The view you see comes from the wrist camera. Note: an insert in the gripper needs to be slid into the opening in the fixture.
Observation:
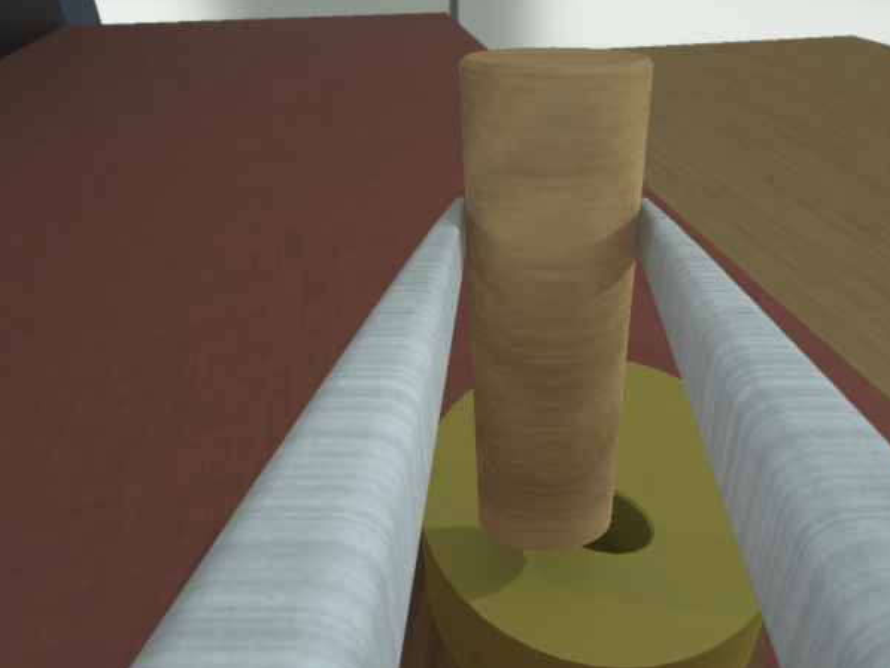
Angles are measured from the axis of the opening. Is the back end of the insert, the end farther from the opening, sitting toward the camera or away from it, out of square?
Away from it
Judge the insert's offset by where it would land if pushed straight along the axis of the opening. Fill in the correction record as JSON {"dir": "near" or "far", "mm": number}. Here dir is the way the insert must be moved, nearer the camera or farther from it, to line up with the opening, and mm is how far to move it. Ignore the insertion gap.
{"dir": "far", "mm": 14}
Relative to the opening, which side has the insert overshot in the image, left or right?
Left
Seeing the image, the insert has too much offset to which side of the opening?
The left
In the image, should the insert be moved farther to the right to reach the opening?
Yes
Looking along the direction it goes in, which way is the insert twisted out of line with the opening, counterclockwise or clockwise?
It's twisted 23° counterclockwise out of line.
